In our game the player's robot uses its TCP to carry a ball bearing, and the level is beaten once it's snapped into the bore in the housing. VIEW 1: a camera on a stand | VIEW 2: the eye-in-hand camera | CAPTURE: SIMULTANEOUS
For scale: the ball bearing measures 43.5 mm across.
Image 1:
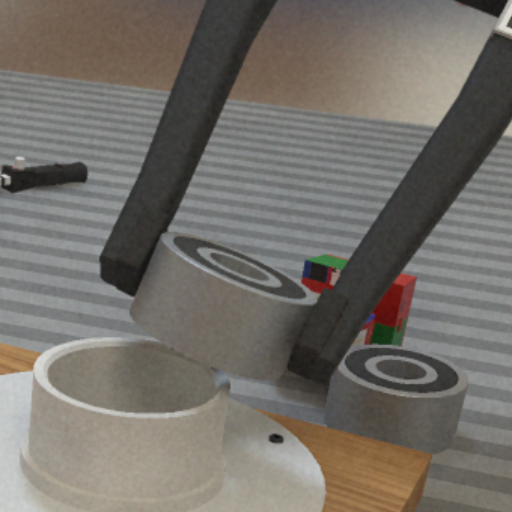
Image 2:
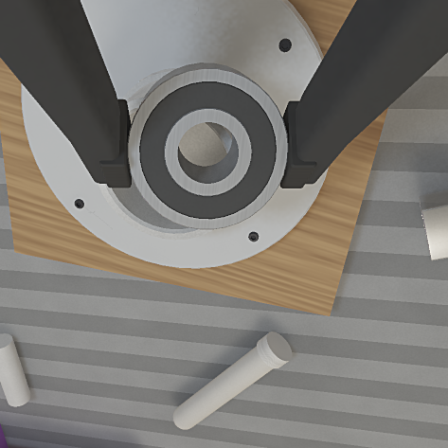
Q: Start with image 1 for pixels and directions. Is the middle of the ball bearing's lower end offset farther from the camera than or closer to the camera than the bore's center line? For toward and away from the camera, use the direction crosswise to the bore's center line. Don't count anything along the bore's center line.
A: farther
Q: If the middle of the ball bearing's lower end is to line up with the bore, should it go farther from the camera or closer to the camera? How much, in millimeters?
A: closer, 11.4 mm
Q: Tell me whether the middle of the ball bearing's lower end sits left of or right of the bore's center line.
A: right
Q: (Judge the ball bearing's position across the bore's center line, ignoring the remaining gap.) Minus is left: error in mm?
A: 18.0 mm
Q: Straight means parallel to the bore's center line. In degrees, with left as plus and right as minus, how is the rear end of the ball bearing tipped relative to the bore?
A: -16°
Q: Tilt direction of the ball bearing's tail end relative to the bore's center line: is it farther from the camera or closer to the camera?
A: farther
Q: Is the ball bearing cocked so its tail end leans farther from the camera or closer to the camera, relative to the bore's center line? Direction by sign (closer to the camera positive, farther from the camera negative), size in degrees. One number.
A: -6
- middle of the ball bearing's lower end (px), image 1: (205, 341)
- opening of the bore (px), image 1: (131, 375)
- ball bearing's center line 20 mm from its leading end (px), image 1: (237, 271)
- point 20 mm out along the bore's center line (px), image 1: (139, 302)
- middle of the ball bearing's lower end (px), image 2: (204, 139)
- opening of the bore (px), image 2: (166, 172)
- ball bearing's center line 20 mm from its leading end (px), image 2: (207, 152)
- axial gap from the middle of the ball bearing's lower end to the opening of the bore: 7.1 mm
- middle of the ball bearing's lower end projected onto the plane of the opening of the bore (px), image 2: (209, 131)
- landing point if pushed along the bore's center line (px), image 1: (202, 366)
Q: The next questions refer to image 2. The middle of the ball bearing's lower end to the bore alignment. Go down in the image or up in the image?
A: down
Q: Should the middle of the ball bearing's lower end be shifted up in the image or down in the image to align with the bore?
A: down
